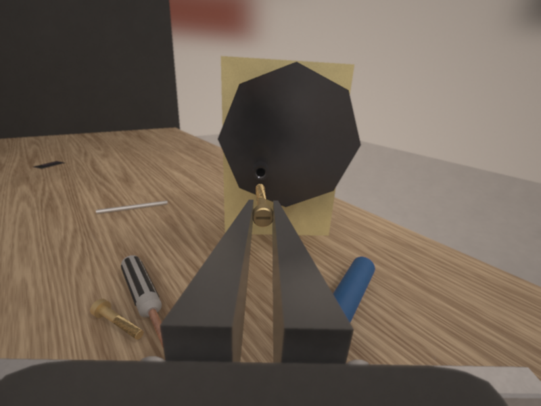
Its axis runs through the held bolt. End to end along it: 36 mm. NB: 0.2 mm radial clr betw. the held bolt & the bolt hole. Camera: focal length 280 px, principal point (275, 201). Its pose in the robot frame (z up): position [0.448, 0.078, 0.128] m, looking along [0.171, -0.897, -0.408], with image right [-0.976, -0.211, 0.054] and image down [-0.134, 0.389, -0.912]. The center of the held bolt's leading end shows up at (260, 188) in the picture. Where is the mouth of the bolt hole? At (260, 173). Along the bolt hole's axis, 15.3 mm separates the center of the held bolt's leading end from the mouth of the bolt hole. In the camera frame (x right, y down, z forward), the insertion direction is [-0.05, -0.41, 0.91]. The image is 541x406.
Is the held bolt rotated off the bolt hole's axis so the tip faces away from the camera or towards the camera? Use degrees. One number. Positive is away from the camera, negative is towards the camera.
0
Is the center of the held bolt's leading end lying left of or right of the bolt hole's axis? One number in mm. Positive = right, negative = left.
-0.4
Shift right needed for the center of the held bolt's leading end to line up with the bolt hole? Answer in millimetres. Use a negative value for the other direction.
0.4
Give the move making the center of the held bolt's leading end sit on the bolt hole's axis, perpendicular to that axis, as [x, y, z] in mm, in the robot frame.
[-0.3, -0.1, 3.7]
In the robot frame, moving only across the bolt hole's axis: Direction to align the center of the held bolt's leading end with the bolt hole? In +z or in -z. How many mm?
+z, 3.7 mm
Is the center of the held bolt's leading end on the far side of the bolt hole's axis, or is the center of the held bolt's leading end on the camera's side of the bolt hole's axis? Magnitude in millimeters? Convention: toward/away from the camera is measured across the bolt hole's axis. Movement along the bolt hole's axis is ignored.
Far side, 3.7 mm
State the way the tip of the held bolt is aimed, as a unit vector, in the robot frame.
[0.30, -0.96, 0.00]
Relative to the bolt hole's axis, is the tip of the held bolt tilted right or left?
Left
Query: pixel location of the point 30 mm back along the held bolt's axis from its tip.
(262, 211)
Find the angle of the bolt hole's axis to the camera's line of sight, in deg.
19°
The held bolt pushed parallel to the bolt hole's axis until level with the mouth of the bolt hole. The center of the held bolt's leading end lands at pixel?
(260, 178)
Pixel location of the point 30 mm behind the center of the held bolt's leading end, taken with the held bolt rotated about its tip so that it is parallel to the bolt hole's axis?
(260, 211)
